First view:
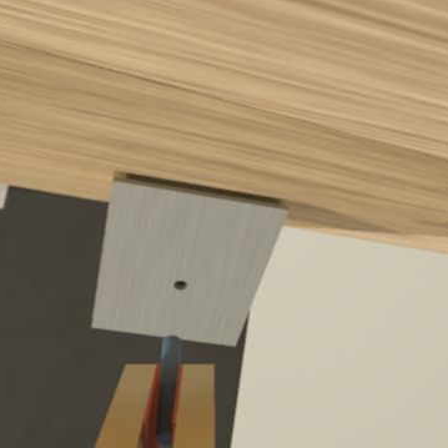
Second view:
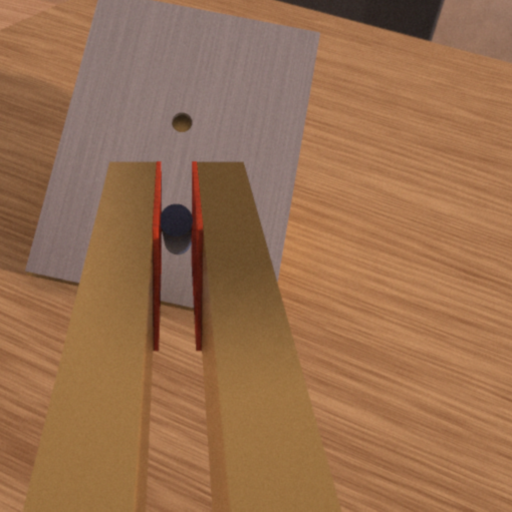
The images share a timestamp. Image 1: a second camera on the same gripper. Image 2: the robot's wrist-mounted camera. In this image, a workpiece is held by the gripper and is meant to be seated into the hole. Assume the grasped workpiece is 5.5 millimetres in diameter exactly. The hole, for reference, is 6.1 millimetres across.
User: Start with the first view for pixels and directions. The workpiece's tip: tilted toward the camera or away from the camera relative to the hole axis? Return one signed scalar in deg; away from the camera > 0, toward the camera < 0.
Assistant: 2
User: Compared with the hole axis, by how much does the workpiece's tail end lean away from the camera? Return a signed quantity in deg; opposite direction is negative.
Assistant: -2
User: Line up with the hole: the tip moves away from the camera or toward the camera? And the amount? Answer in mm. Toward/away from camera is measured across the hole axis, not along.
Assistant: 45 mm away
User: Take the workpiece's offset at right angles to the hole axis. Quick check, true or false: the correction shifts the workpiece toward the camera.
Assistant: False
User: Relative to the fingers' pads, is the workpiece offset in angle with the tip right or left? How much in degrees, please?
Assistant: 1° left
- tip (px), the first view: (172, 341)
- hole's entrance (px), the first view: (180, 285)
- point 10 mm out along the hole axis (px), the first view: (179, 303)
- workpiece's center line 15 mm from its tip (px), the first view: (169, 387)
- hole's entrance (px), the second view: (181, 122)
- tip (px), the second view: (177, 241)
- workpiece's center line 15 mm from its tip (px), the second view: (177, 231)
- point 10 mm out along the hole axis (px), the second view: (182, 111)
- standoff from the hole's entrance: 60 mm
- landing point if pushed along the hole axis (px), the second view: (177, 275)
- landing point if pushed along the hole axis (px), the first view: (181, 207)
